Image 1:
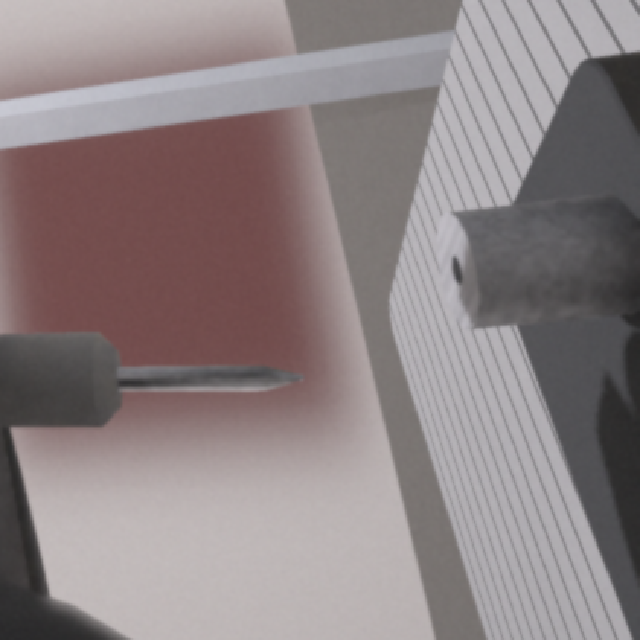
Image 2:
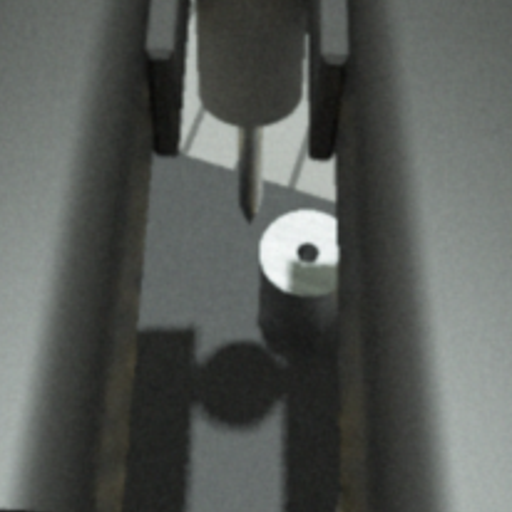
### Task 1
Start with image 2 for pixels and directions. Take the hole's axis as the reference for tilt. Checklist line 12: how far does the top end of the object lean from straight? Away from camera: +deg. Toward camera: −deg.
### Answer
6°
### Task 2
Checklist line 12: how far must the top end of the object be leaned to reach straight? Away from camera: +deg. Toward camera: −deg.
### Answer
-6°
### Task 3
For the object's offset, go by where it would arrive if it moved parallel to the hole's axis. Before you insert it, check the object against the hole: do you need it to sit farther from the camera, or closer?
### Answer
Farther
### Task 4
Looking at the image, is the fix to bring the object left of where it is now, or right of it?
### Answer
The fix is to bring it right.
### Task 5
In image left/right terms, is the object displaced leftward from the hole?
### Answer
Yes
